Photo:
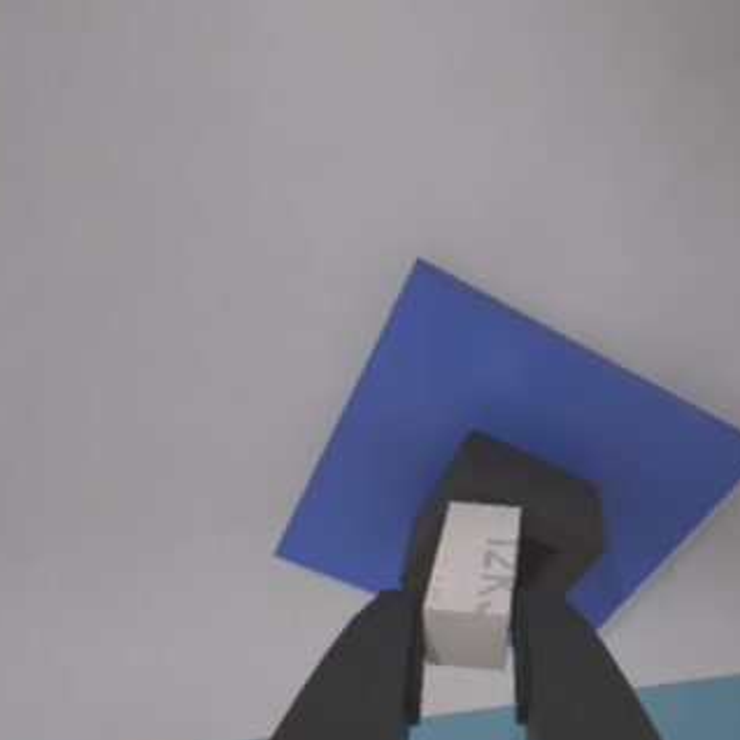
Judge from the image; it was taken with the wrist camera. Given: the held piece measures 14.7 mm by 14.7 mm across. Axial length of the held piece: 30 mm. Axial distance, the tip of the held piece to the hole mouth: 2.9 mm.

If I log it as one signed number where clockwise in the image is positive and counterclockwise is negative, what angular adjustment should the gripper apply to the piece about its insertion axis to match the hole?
26°
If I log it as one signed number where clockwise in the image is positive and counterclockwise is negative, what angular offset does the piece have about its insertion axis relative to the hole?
-26°
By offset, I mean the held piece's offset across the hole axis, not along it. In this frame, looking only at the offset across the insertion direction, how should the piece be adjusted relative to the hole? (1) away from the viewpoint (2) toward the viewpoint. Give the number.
1
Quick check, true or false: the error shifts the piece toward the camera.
True
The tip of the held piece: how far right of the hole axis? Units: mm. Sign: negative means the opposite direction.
-4.0
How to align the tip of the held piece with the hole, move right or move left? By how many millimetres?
Right, 4.0 mm
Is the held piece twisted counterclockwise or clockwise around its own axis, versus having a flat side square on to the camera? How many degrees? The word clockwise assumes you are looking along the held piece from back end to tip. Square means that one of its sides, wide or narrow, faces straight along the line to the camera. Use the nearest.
Counterclockwise, 6°
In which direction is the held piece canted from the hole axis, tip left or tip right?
Right
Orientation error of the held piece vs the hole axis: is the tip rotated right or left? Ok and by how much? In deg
Right, 3°
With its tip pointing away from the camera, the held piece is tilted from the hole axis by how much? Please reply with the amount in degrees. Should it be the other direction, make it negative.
1
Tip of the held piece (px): (484, 531)
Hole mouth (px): (499, 566)
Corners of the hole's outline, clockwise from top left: (481, 521), (559, 555), (516, 607), (441, 577)
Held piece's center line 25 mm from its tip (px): (469, 620)
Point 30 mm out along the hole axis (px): (492, 678)
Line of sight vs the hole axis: 45°
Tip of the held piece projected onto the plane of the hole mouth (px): (485, 522)
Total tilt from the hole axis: 3°
